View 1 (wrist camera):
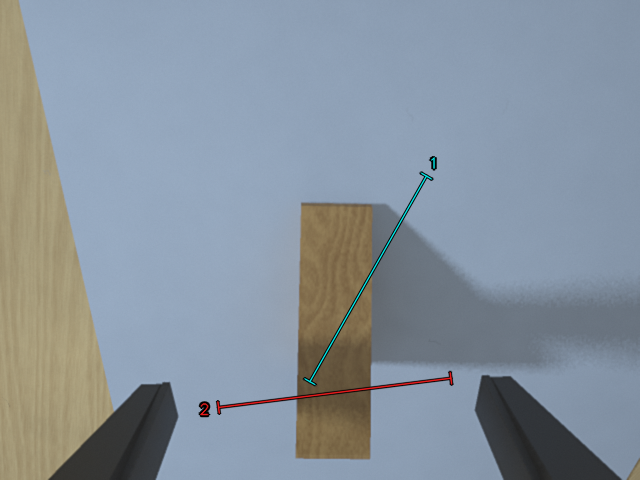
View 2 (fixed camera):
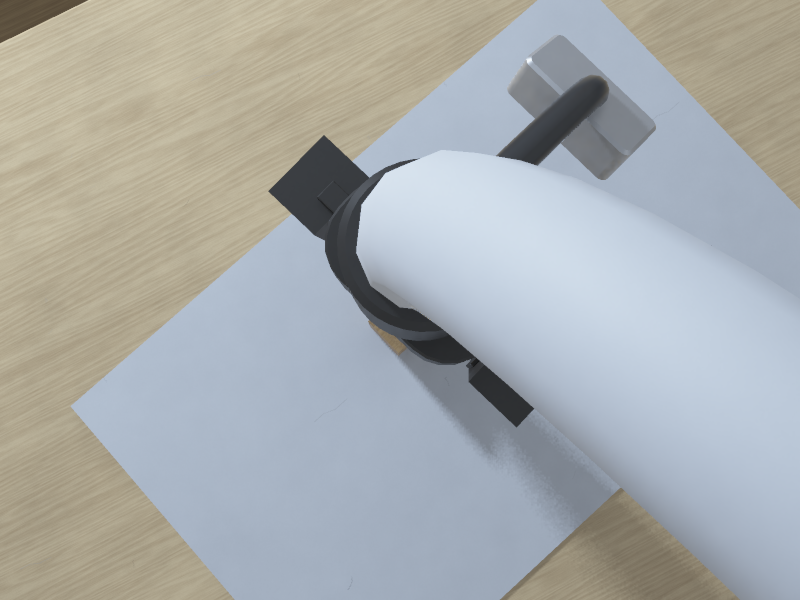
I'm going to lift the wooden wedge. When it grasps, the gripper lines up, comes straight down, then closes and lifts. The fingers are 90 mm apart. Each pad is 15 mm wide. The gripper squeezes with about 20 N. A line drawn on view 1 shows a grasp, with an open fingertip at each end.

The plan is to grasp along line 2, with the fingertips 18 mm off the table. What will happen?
It's held firmly, and lifts cleanly.
